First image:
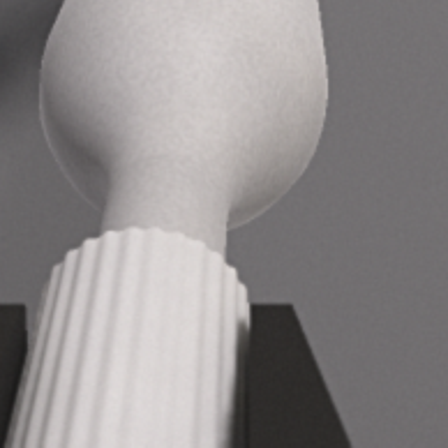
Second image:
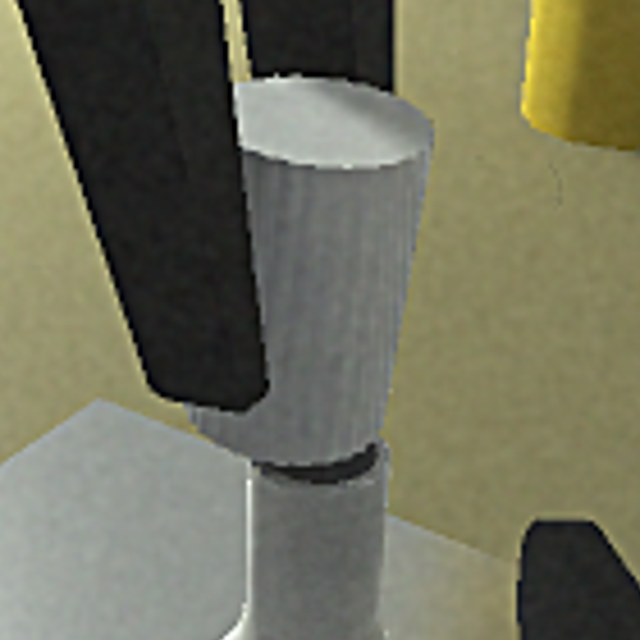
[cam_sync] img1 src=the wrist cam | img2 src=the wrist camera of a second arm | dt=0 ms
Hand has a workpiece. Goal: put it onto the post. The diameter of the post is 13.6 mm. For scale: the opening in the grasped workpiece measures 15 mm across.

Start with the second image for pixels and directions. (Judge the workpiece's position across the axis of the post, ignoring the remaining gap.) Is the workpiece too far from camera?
Yes
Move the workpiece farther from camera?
No
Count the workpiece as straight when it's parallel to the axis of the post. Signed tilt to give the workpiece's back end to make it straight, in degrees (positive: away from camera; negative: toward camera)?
+2°
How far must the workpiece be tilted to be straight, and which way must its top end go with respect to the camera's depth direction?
2 degrees, top end away from the camera
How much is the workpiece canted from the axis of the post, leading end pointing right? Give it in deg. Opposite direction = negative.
-5
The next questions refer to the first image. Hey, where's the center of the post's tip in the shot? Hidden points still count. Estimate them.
[150, 327]
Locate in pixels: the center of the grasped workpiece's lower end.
[145, 315]
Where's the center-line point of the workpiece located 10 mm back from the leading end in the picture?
[134, 409]
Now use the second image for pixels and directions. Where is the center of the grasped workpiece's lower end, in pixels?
[283, 404]
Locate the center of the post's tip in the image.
[319, 449]
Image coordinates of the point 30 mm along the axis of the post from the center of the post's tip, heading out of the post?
[331, 157]
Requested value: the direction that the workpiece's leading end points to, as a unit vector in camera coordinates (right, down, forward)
[-0.07, 0.85, 0.52]
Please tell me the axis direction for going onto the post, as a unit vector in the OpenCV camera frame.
[0.01, 0.88, 0.48]
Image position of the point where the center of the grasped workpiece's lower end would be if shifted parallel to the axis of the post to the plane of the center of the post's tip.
[282, 436]
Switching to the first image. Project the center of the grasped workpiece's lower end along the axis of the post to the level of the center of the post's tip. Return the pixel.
[149, 289]
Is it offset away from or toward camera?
Toward
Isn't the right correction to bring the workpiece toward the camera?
No
